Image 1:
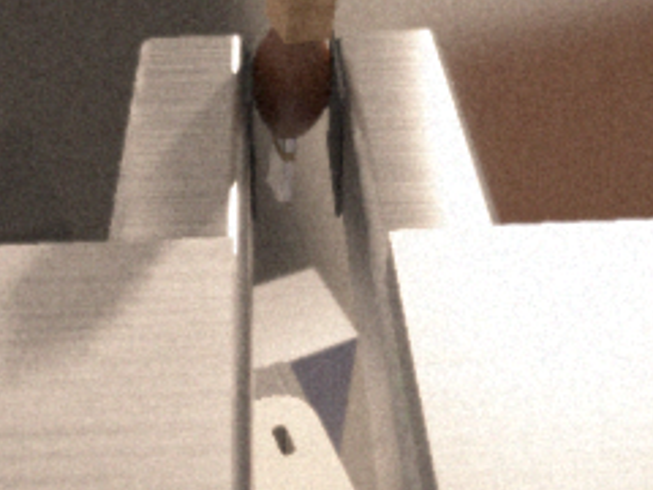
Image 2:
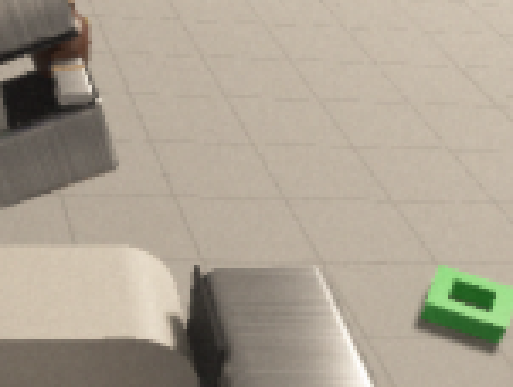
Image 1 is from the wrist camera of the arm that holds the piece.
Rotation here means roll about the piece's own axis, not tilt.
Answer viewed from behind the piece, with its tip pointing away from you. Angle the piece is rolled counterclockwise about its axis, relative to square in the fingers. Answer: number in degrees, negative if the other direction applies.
17
